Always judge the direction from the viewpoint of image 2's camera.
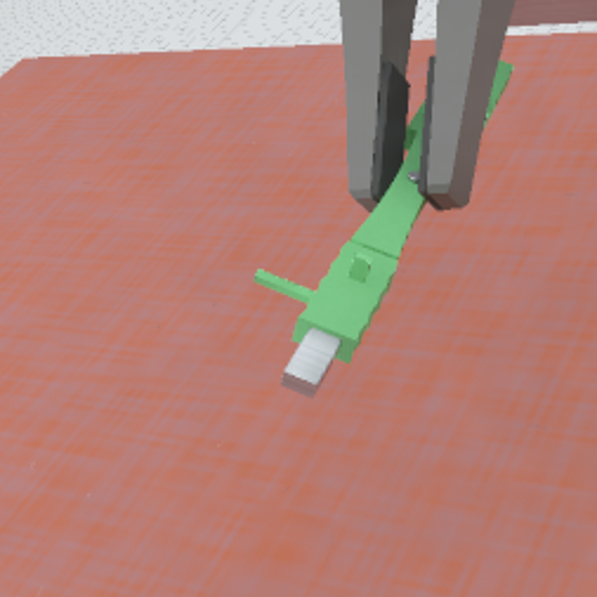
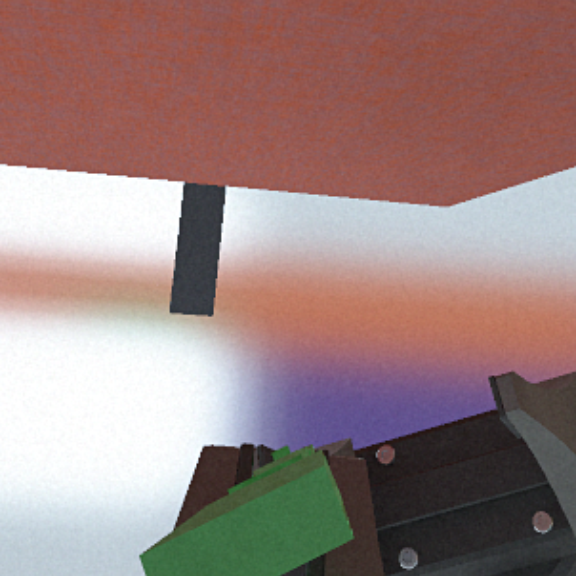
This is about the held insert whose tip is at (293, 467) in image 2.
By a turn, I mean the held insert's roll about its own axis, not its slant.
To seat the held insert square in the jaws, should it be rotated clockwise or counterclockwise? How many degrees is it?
Clockwise, 29°
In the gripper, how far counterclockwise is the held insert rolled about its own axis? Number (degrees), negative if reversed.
29
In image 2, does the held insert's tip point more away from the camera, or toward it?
Away
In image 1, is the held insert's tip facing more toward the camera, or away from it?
Toward
